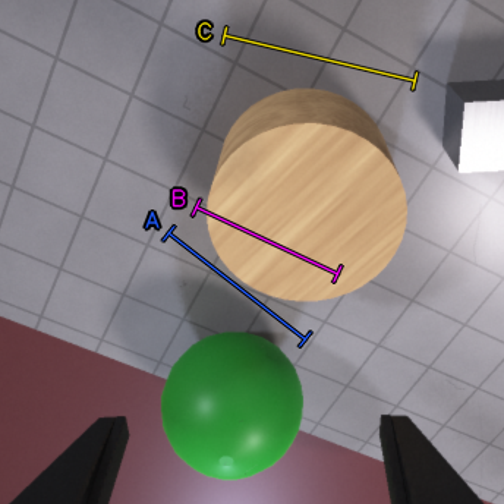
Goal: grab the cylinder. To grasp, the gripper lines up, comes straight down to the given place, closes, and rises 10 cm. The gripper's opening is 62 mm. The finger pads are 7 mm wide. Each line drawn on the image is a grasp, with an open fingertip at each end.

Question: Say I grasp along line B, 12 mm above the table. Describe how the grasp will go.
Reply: It slips out as the fingers close.
